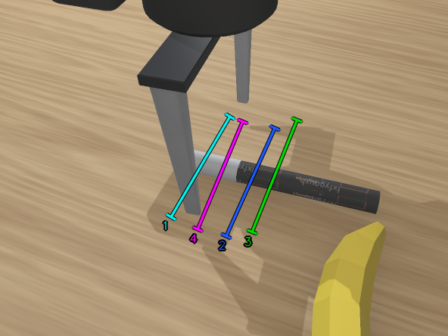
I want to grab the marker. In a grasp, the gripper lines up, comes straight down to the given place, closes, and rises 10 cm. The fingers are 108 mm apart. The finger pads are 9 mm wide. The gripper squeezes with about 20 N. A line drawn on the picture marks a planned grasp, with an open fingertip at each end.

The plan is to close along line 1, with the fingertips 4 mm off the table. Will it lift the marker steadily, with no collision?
Yes.
